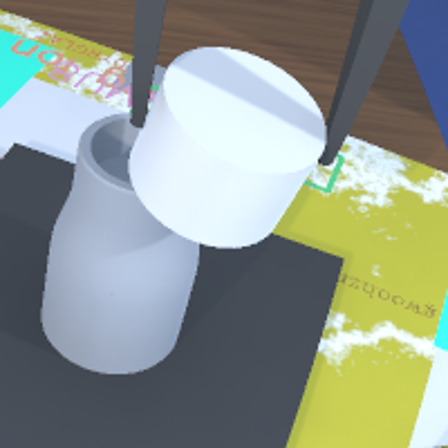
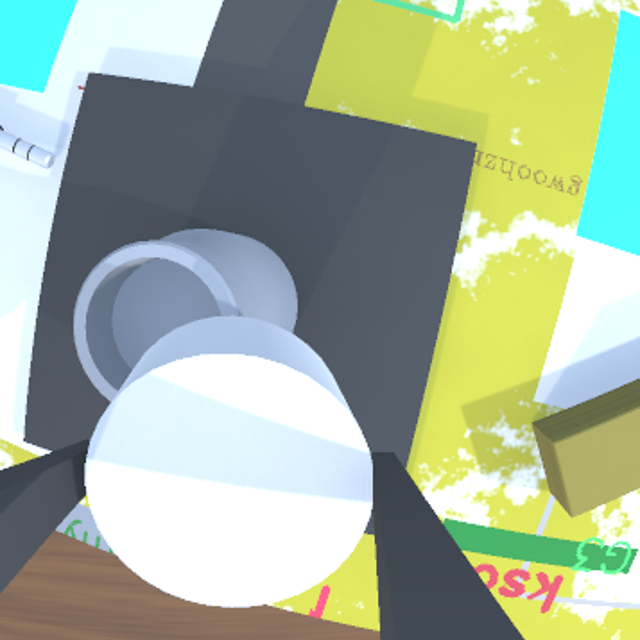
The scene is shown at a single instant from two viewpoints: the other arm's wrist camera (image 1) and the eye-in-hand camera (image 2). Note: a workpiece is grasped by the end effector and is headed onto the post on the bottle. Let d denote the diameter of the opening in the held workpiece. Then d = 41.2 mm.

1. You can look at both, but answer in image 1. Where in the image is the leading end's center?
(206, 183)
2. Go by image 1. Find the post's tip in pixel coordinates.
(144, 151)
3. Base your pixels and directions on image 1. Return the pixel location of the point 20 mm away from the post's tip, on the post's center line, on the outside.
(154, 96)
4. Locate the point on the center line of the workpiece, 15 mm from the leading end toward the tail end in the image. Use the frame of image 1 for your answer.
(226, 146)
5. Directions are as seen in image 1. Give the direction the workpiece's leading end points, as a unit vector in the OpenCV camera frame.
[-0.21, 0.68, 0.70]
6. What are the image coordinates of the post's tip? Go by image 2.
(151, 332)
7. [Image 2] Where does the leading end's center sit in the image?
(232, 425)
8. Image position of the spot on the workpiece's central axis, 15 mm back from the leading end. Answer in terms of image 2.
(230, 455)
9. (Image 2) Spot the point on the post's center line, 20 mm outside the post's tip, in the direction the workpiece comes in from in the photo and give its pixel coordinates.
(115, 345)
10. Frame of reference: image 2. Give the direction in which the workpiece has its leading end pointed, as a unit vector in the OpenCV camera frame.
[-0.18, -0.09, 0.98]
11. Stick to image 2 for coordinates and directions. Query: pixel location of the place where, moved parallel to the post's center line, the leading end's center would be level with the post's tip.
(239, 416)
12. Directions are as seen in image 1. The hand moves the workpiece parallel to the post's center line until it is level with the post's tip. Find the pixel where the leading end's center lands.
(201, 202)
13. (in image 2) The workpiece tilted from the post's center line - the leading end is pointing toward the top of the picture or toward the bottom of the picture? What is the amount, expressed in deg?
5 deg up
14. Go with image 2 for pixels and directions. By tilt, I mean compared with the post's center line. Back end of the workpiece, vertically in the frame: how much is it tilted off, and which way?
5°, down
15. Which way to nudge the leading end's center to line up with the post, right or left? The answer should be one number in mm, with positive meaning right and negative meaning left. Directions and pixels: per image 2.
-19
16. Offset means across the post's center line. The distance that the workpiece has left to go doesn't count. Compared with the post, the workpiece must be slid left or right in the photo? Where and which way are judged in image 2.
Left
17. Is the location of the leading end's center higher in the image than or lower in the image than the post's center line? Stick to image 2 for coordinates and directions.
lower
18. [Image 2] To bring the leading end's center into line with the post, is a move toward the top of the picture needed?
yes
